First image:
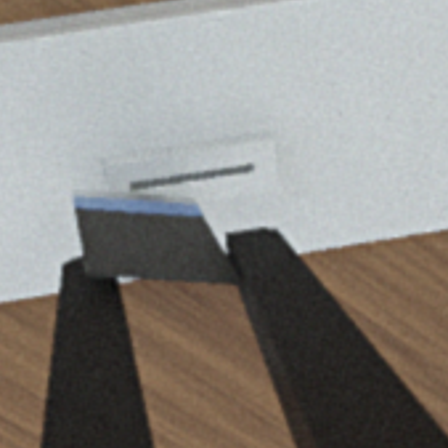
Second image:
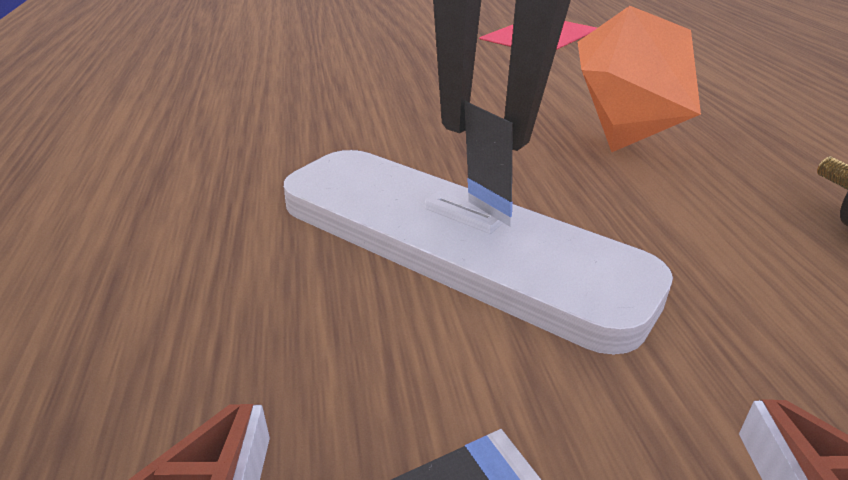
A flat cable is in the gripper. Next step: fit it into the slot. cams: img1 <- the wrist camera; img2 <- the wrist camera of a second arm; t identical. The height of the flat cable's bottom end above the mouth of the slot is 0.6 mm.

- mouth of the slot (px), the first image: (192, 178)
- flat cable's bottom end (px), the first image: (132, 195)
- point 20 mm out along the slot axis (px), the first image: (217, 240)
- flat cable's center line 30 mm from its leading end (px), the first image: (156, 257)
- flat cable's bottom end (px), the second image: (489, 213)
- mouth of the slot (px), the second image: (463, 207)
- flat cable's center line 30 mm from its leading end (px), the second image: (488, 135)
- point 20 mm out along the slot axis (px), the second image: (467, 152)
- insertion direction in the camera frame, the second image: [-0.02, 0.82, 0.57]
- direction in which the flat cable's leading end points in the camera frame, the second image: [0.09, 0.73, 0.68]
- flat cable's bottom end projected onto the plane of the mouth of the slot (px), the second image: (489, 215)
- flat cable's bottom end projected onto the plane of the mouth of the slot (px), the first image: (132, 194)

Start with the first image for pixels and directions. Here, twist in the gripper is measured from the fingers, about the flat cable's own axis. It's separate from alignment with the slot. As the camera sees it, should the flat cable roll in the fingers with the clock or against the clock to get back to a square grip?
against the clock

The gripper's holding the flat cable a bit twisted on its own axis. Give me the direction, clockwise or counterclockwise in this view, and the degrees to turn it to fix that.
Counterclockwise, 13°

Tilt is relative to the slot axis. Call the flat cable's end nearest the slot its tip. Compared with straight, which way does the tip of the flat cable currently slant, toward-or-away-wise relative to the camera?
Away from the camera

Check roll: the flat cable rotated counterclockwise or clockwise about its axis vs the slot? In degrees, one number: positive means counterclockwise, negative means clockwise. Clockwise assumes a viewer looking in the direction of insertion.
-13

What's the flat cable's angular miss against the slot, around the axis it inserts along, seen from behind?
13 degrees clockwise

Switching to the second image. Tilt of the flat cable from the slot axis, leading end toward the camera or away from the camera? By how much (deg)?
away, 9°
